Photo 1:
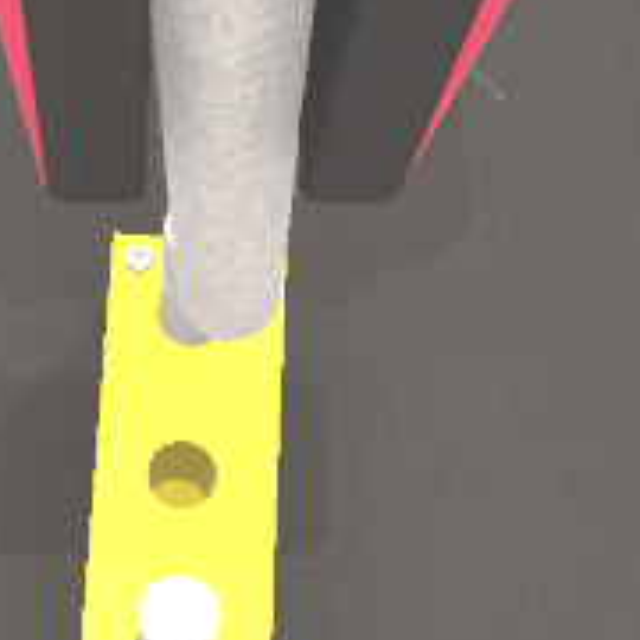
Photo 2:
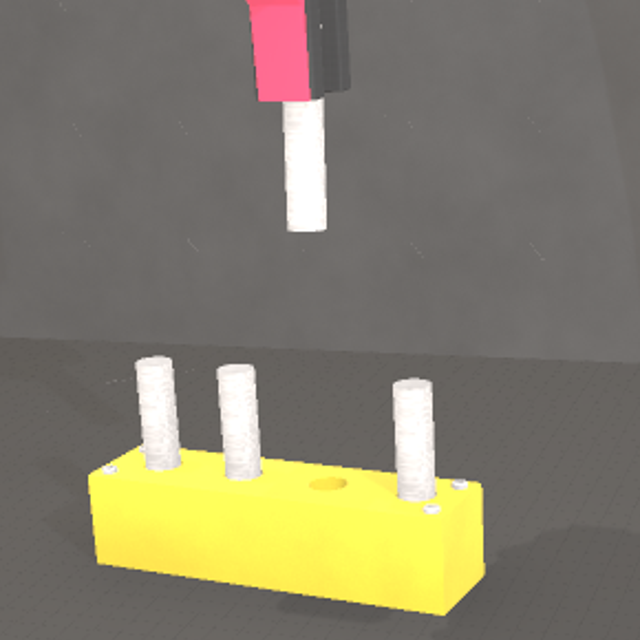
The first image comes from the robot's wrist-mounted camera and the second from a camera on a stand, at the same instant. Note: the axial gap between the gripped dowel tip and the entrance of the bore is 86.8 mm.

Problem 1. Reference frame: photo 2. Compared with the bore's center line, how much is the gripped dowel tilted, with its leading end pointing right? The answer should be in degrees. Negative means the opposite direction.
-2
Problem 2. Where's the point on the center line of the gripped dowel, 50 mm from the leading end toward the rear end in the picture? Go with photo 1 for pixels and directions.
(231, 43)
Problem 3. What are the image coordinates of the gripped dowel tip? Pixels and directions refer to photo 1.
(229, 292)
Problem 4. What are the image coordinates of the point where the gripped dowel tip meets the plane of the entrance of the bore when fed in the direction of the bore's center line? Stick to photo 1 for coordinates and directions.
(194, 478)
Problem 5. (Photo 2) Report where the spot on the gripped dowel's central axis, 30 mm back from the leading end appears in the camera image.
(304, 133)
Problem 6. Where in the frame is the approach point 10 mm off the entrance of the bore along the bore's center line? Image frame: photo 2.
(326, 455)
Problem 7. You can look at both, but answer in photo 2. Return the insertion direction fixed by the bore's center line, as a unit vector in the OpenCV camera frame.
[0.05, 0.95, 0.31]
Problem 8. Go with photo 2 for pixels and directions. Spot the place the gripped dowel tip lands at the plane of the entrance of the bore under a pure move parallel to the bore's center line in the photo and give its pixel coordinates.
(323, 486)
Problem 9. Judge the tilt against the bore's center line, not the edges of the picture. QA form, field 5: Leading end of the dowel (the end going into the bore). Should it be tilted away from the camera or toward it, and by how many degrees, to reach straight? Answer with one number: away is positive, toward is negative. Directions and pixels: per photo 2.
4°
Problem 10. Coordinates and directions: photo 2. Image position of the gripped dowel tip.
(307, 229)
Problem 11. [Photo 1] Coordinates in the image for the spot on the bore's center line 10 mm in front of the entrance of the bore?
(184, 460)
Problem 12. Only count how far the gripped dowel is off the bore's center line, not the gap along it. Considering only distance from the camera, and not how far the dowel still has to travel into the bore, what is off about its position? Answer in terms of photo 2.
It is too close to the camera
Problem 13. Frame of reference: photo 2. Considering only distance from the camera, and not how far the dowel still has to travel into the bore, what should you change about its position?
Move it farther from the camera
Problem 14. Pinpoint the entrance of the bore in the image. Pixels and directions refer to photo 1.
(181, 474)
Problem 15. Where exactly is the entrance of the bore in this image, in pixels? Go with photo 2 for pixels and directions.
(328, 483)
